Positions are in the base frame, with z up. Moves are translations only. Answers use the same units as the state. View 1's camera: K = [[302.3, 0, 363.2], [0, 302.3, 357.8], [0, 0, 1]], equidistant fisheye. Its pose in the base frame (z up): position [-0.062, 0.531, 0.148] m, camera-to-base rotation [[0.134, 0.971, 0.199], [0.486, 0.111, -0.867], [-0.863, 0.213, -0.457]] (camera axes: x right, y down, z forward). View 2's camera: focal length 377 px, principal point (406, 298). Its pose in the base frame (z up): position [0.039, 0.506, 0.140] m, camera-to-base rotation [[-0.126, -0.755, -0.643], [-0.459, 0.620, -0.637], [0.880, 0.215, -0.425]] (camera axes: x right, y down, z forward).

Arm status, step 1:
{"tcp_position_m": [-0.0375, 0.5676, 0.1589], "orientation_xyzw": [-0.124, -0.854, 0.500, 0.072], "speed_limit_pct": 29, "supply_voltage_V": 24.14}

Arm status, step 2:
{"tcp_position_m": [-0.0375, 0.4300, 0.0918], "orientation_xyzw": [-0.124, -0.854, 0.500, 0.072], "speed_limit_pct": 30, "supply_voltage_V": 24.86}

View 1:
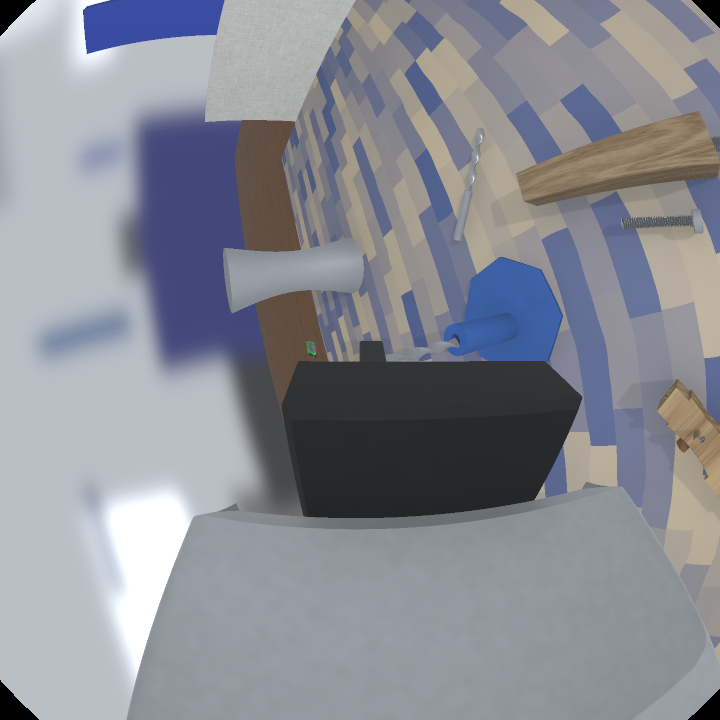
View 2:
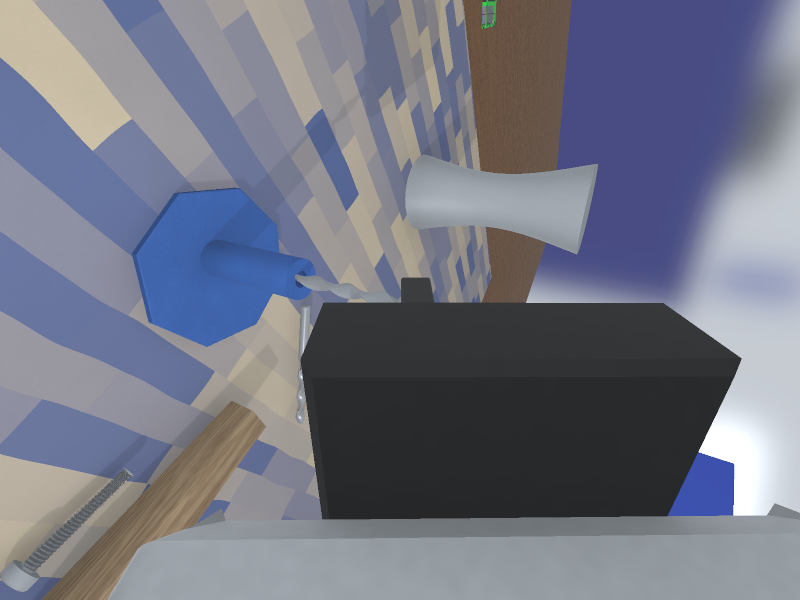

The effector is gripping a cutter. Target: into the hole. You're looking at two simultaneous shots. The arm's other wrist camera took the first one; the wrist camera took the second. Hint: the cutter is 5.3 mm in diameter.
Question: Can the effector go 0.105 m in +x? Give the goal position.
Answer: [0.0675, 0.4300, 0.0918]

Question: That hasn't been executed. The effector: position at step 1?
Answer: [-0.0375, 0.5676, 0.1589]
